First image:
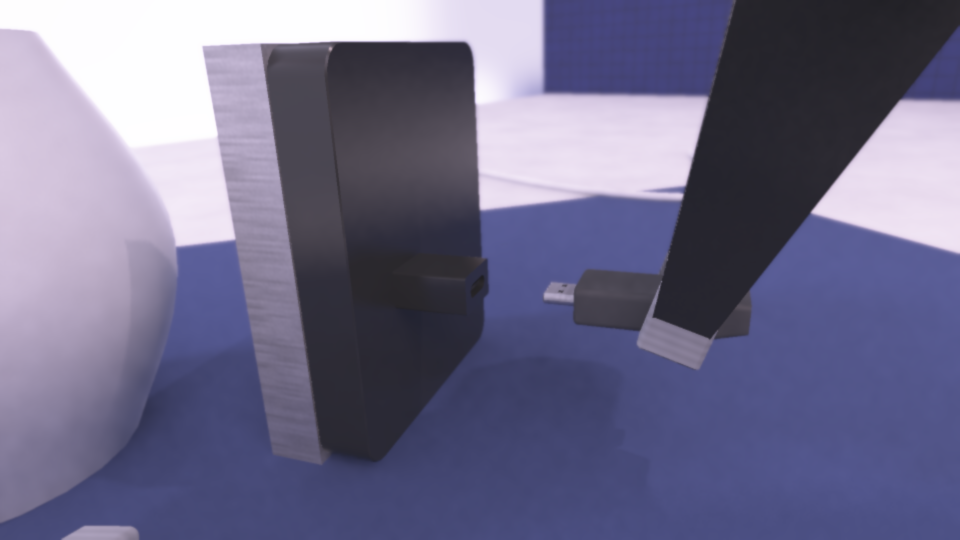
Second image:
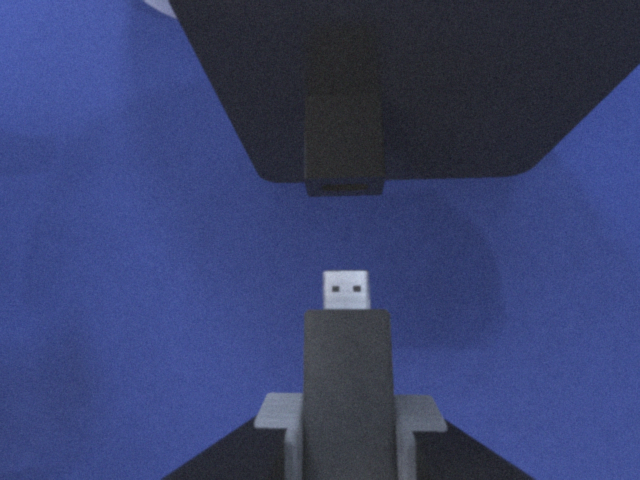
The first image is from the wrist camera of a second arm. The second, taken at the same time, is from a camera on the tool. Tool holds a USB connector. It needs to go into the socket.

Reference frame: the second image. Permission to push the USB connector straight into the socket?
Yes. It's lined up and straight, so slide it straight in.
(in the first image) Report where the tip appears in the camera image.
[547, 292]
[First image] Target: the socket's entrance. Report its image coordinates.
[477, 286]
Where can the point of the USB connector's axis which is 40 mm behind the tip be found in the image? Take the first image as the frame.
[747, 311]
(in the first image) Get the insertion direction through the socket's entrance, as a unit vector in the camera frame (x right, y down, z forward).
[-0.94, -0.08, 0.32]
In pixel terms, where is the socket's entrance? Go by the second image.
[344, 187]
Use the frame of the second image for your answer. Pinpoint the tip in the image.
[346, 271]
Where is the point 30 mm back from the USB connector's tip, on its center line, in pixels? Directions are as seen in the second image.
[349, 462]
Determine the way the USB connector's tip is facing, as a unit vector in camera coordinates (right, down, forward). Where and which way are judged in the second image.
[0.00, -0.96, 0.29]
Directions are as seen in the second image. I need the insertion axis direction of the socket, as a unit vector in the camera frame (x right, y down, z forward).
[0.00, -0.96, 0.29]
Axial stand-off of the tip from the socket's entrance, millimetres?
16.0 mm
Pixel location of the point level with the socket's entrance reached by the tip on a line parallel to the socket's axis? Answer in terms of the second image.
[344, 187]
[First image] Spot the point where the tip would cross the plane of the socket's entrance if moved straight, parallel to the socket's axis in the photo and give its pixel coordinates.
[477, 286]
